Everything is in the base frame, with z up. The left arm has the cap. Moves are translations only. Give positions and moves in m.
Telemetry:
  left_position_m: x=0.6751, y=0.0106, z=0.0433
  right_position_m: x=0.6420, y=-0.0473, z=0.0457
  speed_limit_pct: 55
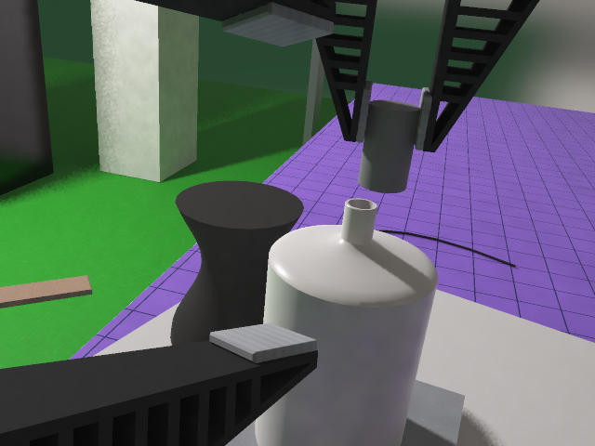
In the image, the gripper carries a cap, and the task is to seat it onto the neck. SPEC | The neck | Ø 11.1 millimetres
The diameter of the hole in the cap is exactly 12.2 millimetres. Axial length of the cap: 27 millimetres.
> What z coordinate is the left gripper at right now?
0.0433
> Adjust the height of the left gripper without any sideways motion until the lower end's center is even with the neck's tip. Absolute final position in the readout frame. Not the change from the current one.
x=0.6751, y=0.0106, z=0.0363
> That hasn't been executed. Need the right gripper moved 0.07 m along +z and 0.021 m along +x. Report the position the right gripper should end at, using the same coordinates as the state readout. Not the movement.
x=0.6630, y=-0.0473, z=0.1157
